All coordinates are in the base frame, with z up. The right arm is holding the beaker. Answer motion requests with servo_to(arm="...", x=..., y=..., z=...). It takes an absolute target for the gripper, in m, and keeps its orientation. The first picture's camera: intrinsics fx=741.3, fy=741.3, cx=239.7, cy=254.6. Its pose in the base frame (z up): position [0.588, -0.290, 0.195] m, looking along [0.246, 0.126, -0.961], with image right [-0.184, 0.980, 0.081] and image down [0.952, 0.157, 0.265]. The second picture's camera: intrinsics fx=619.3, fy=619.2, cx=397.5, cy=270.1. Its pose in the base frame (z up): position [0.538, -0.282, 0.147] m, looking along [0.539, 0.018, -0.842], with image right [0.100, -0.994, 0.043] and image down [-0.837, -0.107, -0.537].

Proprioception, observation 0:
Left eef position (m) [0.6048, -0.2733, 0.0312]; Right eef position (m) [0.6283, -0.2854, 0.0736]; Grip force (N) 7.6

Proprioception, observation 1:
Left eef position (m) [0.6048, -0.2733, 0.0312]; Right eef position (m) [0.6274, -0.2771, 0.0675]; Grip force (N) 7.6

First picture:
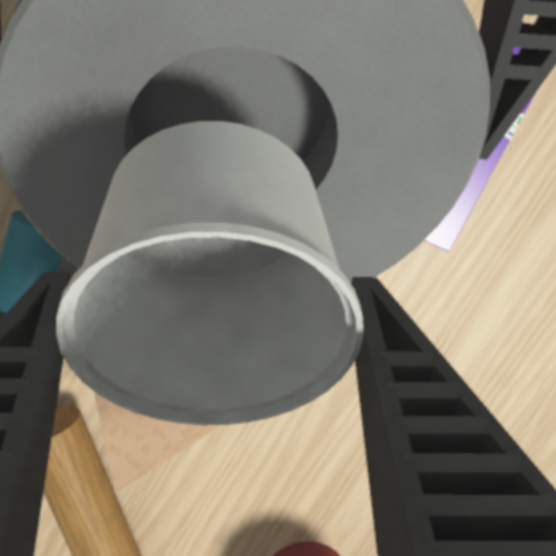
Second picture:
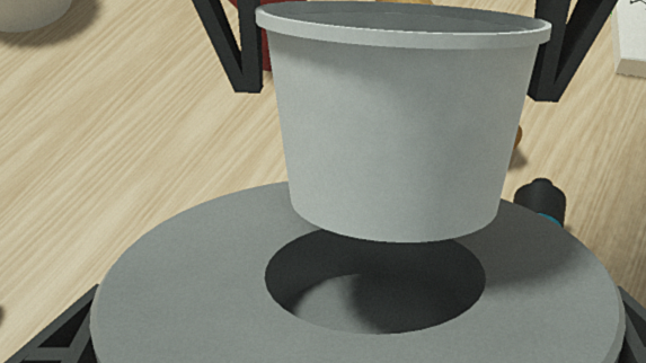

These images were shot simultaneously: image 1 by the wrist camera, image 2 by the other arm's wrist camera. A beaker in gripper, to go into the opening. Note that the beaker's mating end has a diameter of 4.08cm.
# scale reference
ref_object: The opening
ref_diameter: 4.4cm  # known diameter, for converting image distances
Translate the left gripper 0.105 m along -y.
servo_to(arm="left", x=0.6048, y=-0.3783, z=0.0312)

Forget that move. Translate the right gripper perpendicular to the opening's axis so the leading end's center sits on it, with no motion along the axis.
servo_to(arm="right", x=0.6216, y=-0.2742, z=0.0703)
